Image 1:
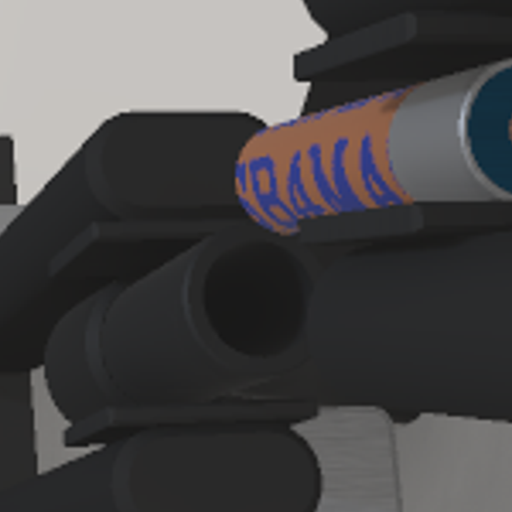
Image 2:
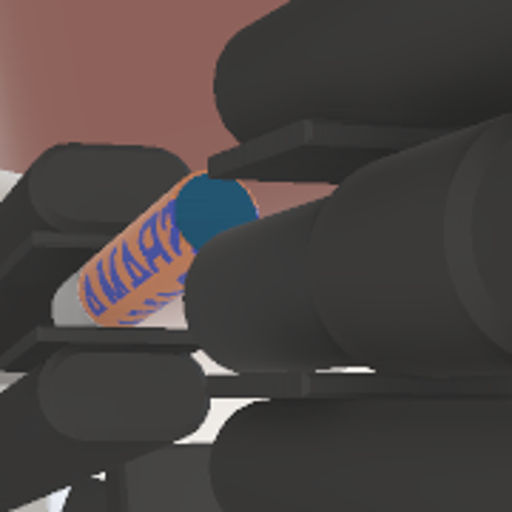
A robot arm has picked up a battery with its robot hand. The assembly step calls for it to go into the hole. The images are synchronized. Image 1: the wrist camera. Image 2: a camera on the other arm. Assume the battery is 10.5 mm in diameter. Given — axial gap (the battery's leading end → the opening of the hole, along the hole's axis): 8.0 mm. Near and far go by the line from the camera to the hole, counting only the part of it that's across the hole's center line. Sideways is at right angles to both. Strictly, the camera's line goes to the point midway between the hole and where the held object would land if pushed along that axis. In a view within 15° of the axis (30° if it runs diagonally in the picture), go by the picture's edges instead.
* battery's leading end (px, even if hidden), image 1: [286, 178]
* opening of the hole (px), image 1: [259, 298]
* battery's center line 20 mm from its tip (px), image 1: [379, 160]
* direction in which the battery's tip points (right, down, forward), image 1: [-0.19, 0.01, 0.98]
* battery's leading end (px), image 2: [215, 214]
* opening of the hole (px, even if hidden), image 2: [252, 300]
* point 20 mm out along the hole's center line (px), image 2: [178, 315]
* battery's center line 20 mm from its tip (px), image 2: [150, 264]
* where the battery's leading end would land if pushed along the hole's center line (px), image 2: [247, 202]
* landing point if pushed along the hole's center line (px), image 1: [255, 198]

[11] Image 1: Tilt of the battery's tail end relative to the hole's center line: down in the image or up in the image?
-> down

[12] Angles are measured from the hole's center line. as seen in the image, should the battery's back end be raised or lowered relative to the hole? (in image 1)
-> it should be raised.

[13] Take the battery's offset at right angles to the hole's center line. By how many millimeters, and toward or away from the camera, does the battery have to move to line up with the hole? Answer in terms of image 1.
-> 5.0 mm toward the camera.

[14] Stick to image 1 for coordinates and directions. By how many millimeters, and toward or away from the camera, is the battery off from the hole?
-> 5.0 mm away from the camera.

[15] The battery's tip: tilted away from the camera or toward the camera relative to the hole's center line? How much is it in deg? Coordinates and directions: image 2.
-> 3° away

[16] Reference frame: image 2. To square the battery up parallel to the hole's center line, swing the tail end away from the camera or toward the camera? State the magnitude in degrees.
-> 3° away
